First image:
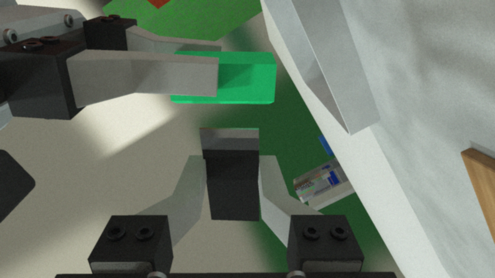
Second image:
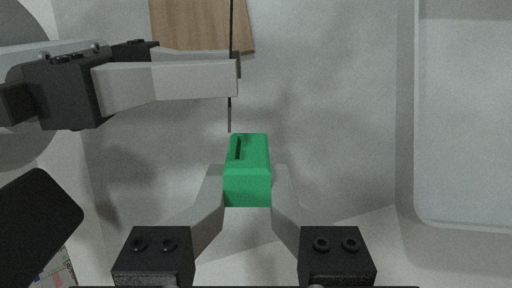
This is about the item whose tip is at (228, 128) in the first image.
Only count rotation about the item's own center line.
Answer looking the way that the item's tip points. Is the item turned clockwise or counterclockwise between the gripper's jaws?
counterclockwise
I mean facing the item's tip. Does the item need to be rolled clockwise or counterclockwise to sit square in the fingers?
counterclockwise
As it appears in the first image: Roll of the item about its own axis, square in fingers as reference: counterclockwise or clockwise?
clockwise
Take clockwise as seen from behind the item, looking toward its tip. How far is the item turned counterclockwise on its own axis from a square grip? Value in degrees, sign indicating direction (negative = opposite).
5
